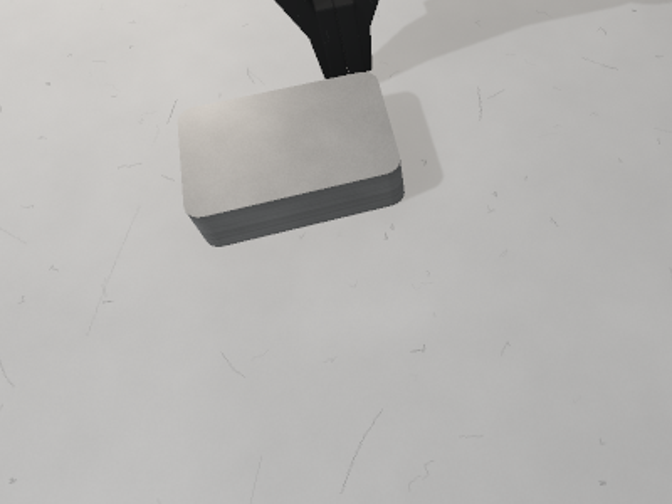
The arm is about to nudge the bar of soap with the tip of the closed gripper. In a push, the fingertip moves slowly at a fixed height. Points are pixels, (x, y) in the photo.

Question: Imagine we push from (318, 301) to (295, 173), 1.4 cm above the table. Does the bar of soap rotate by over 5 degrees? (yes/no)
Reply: no
